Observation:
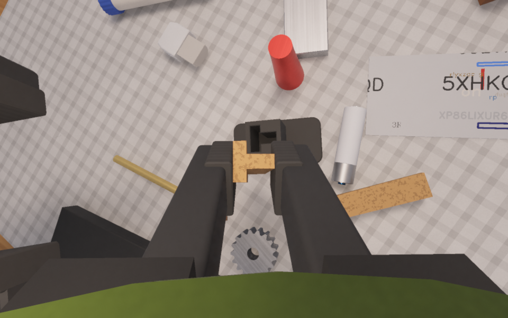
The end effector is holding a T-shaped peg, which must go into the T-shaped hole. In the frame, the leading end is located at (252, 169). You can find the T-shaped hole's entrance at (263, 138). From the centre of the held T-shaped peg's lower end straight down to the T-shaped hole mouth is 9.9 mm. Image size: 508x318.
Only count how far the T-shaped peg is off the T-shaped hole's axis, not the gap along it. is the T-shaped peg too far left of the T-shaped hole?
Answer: yes
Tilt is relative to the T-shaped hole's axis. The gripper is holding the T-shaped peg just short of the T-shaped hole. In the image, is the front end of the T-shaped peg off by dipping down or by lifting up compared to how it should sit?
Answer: down
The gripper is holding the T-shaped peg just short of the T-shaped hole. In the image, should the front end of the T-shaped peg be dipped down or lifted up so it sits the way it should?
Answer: up
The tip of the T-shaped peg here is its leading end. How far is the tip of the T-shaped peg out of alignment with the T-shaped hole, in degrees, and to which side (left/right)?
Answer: 15 degrees, left
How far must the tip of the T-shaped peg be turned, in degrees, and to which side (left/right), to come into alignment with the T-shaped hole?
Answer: 15 degrees, right
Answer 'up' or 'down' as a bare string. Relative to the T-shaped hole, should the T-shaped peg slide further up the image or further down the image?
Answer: up
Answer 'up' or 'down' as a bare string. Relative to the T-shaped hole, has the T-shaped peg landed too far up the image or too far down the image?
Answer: down
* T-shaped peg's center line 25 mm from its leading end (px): (252, 167)
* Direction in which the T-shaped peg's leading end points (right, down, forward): [-0.02, 0.08, 1.00]
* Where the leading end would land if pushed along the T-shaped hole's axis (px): (256, 170)
